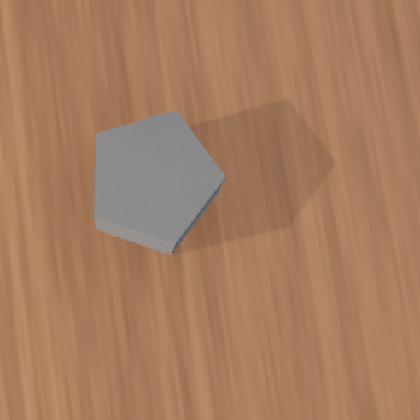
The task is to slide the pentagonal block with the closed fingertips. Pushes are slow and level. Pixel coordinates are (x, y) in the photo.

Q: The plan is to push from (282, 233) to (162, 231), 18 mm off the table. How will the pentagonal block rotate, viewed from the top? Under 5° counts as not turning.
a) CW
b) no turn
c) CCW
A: a
